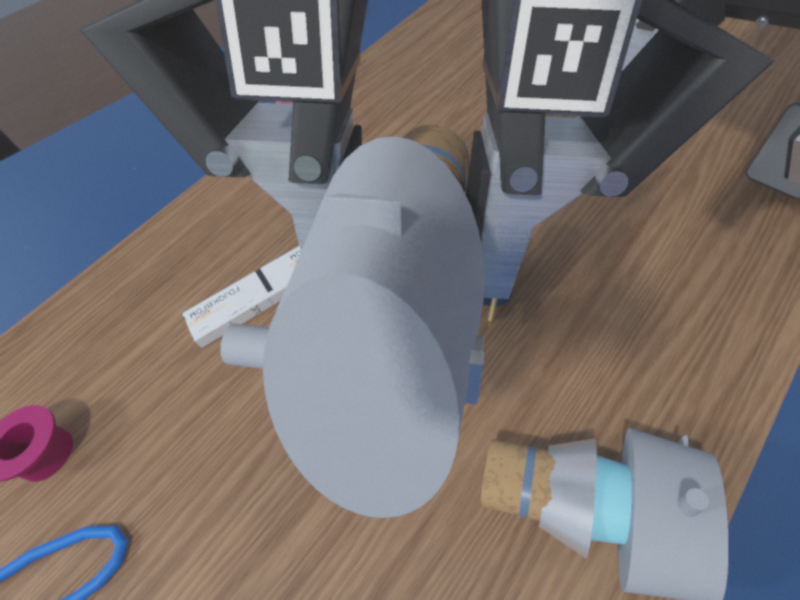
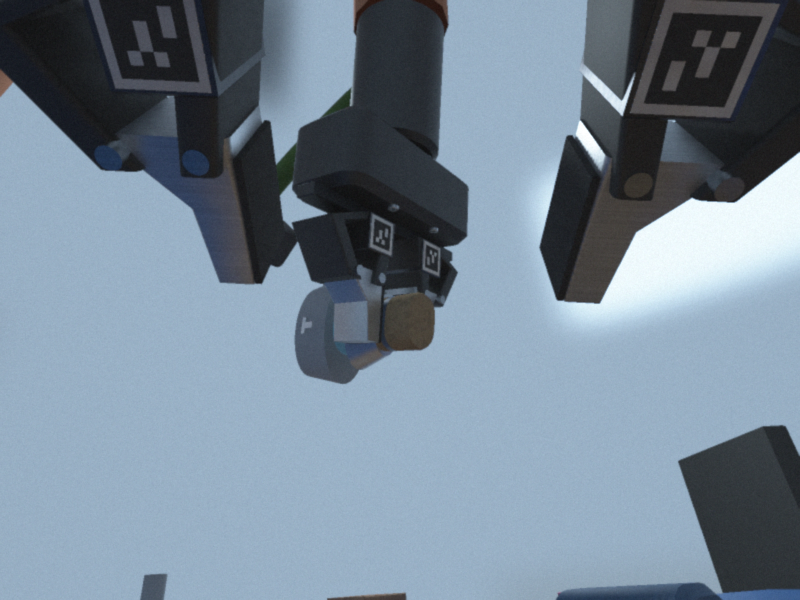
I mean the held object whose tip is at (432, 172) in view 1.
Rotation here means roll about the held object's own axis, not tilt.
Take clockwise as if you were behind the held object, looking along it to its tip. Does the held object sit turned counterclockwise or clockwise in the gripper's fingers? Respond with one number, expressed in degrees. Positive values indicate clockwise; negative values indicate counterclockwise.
-3
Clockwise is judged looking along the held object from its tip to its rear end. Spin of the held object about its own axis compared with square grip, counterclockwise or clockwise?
clockwise
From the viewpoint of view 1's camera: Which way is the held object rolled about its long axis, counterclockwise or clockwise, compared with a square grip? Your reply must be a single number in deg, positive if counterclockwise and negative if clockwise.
3
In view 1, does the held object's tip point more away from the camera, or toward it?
away
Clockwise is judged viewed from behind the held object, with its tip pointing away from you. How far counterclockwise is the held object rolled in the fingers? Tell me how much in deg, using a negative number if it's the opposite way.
3
